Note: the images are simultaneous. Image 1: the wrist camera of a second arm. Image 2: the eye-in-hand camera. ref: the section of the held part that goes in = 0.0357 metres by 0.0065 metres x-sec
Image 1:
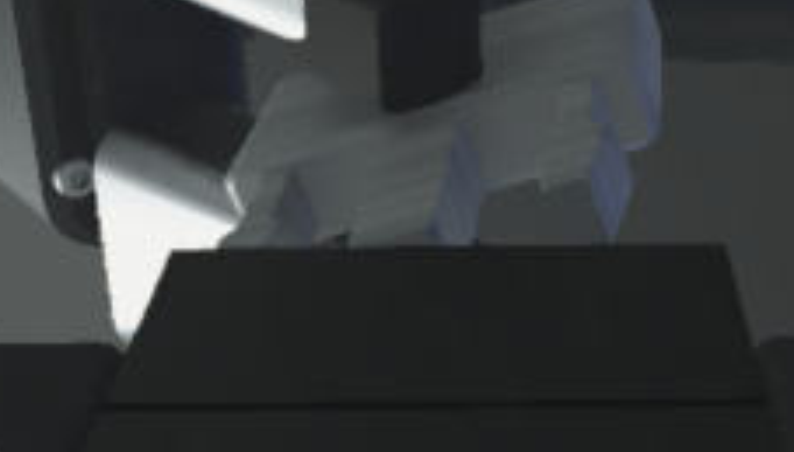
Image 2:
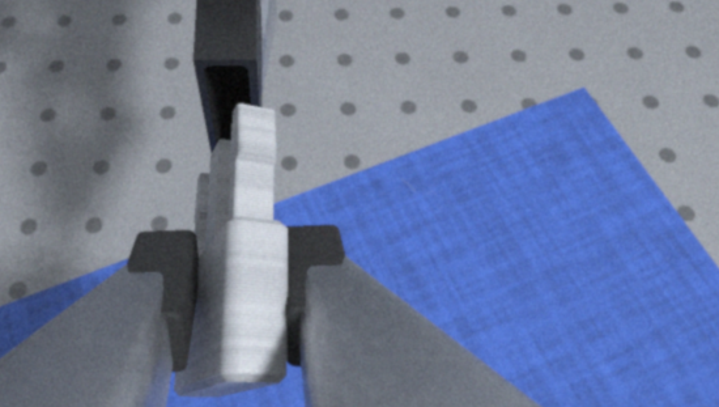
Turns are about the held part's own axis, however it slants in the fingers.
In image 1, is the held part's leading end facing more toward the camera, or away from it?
toward
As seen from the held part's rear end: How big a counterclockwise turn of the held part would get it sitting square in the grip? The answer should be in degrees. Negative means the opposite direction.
19
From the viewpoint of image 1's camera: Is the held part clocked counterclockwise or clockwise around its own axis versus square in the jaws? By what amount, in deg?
counterclockwise, 19°
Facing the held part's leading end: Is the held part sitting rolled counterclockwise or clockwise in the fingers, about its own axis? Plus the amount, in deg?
counterclockwise, 19°
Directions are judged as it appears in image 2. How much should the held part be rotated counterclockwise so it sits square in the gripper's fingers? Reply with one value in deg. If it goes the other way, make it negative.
19
